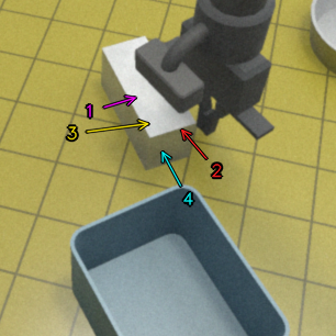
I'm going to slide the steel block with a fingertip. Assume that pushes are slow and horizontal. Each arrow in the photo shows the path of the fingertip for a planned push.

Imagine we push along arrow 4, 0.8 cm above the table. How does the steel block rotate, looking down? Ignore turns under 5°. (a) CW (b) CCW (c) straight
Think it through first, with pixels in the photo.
The push goes from [180, 185] to [162, 152].
In the photo, it goes mostly up.
The center of mass is at [145, 102]. Projected to the push's height, it's at [143, 114].
The push's line passes through the center of mass.
Pushing up, through the center of mass, slides it with almost no turn.
Answer: c
